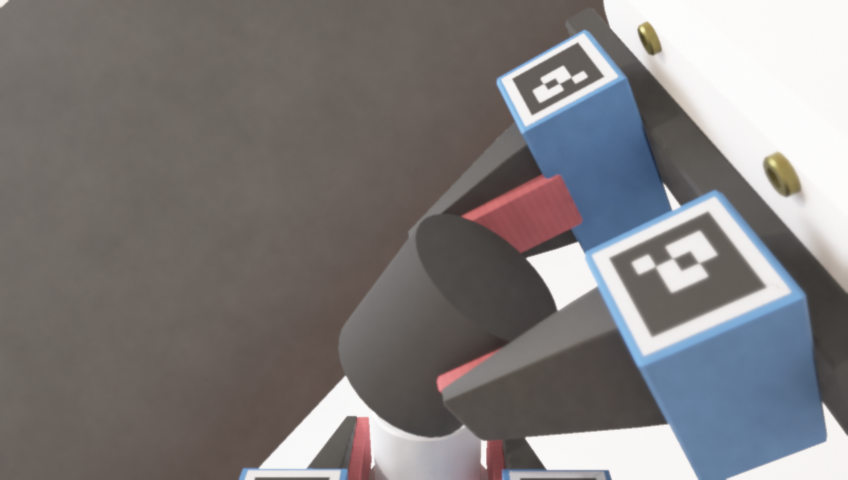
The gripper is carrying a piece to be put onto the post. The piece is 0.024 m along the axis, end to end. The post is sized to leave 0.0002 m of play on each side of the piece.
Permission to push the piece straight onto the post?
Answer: Not yet. Swing the piece's back end 32° left and 13° away from the camera, pivoting on its leading end. Move the piece 3 mm right and 7 mm away from the camera. Then guide it straight on.

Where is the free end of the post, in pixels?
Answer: (426, 401)

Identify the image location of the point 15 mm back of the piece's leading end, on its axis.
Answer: (455, 313)

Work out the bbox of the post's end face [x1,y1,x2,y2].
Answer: [373, 369, 480, 437]

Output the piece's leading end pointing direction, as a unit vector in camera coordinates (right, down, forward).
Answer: [-0.53, 0.69, 0.50]

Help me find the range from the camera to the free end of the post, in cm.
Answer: 12.3 cm

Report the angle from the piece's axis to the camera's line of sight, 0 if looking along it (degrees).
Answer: 50

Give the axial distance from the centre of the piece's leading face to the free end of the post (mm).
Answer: 12

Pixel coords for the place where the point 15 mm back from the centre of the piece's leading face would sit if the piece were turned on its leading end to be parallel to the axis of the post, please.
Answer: (404, 291)

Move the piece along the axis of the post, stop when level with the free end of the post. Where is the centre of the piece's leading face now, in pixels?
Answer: (408, 425)

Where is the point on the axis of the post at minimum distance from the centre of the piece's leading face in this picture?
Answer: (425, 346)
